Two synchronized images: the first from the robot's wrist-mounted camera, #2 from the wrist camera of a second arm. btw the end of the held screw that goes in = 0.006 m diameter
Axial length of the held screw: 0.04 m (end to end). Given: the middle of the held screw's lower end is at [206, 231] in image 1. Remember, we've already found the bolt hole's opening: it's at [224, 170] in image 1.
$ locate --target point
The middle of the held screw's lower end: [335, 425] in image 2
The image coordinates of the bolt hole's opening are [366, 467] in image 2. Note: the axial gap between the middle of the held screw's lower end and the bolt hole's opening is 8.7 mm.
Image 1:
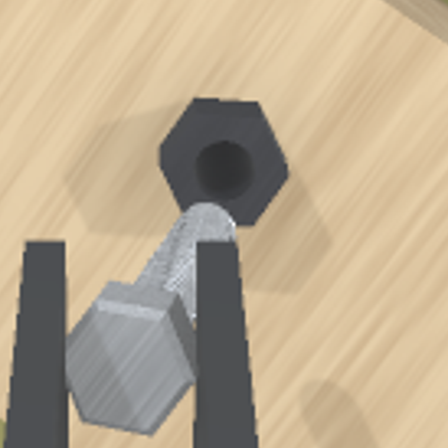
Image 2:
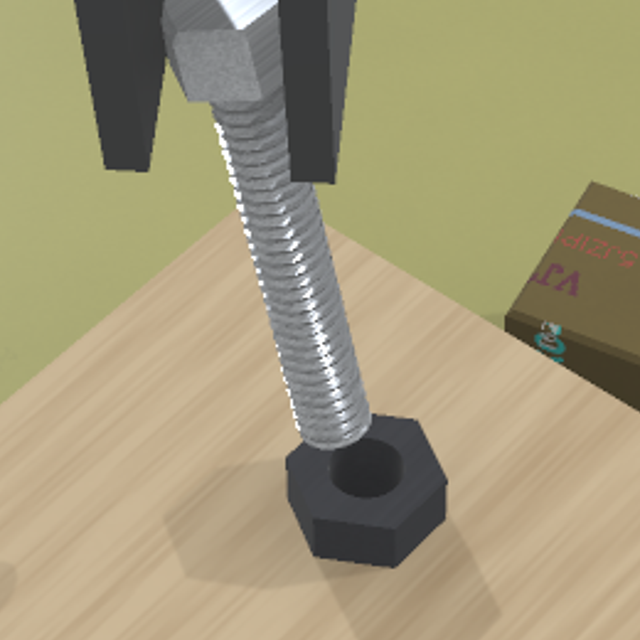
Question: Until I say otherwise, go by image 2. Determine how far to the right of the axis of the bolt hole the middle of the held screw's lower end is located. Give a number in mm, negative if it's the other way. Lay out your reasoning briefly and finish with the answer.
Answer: Tip at [335, 425], bolt hole at [366, 467]
Gap along the axis ≈ 8.7 mm
Pushed straight in, it lands at [336, 494]
Its miss has a component of 30.2 px left
Scale that way ≈ 12.23 px/mm
Offset = 30.2 / 12.23 = 2.5 mm
Answer: -2.5
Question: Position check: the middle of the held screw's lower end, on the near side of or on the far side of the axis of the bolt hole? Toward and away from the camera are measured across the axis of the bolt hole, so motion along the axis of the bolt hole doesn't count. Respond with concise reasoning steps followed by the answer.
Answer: Image 2: tip at [335, 425], bolt hole at [366, 467]
Image 1: tip at [206, 231], bolt hole at [224, 170]
Let g be the gap along the axis, d the offset away from image 2's camera, and s the offset to the right in image 2
s ≈ -2.5 mm
In image 2 it looks 3.3 mm out along the axis: 0.63 g + 0.78 d + 0.01 s = 3.3
In image 1 it looks 5.4 mm out along the axis: 0.35 g - 0.94 d + 0.06 s = 5.4
Solving: g = 8.6 mm, d = -2.7 mm
Answer: near side
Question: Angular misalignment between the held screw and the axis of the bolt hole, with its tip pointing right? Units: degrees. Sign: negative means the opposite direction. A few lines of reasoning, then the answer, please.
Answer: Tip at [335, 425]
30 mm back along its center line: [256, 117]
If it were straight, that would be at [333, 152]
The difference has a component of 78.0 px left
At about 14.12 px/mm, that's 78.0 / 14.12 = 5.5 mm
Its back end leans asin(5.5 / 30) = 11° that way, so its tip points right
Answer: +11
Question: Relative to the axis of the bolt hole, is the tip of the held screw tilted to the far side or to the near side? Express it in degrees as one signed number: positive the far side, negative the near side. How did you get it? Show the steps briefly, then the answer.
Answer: Tip at [335, 425]
30 mm back along its center line: [256, 117]
If it were straight, that would be at [333, 152]
The difference has a component of 43.7 px to the far side
At about 9.85 px/mm, that's 43.7 / 9.85 = 4.4 mm
Its back end leans asin(4.4 / 30) = 8° that way, so its tip points to the near side
Answer: -8
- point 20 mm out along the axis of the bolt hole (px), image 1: [236, 248]
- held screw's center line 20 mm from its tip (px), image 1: [170, 290]
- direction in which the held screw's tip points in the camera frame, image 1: [0.20, 0.01, 0.98]
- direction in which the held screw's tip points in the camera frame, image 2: [0.21, 0.74, 0.64]
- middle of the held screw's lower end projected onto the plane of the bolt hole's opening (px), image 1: [202, 198]
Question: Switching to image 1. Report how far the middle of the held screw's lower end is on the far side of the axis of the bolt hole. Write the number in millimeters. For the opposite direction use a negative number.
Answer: +2.6
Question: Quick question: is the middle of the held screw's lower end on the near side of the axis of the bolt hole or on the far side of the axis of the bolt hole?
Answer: far side
